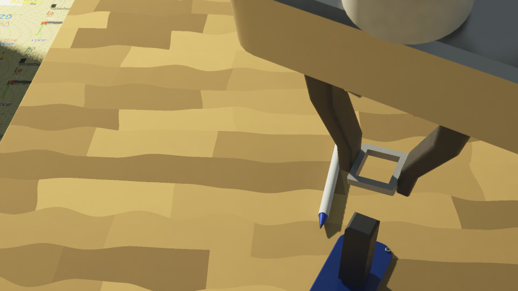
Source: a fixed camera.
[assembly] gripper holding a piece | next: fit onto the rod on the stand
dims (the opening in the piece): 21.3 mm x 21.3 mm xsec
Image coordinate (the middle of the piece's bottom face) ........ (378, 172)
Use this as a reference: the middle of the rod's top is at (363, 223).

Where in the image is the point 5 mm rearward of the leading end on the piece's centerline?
(377, 167)
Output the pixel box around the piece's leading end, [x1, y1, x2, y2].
[347, 148, 409, 196]
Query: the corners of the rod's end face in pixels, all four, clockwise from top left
(356, 212), (376, 220), (369, 234), (348, 226)
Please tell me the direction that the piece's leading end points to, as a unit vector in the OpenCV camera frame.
[0.21, 0.62, 0.75]
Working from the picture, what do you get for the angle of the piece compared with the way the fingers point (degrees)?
13 degrees
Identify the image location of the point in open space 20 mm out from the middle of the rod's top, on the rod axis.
(366, 203)
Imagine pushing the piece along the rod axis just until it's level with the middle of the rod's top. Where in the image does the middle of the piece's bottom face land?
(368, 230)
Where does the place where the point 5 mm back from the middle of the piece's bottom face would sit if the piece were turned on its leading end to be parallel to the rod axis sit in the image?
(379, 166)
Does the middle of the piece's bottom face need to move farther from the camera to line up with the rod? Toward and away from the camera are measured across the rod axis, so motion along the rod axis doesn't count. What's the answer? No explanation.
Yes
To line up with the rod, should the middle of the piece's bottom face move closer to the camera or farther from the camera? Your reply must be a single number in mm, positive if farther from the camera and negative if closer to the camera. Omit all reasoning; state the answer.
5.7
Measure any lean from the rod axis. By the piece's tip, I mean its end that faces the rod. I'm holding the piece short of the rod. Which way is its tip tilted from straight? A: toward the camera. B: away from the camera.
B
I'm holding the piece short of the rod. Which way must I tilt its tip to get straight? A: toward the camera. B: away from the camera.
A
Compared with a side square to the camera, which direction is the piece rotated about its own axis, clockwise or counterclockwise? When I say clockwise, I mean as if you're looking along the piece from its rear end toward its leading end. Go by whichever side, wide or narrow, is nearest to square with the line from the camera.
Clockwise
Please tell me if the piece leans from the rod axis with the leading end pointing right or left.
Right
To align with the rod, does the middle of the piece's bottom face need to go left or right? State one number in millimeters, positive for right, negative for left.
-4.2
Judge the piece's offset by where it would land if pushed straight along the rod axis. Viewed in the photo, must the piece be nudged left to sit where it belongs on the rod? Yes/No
Yes
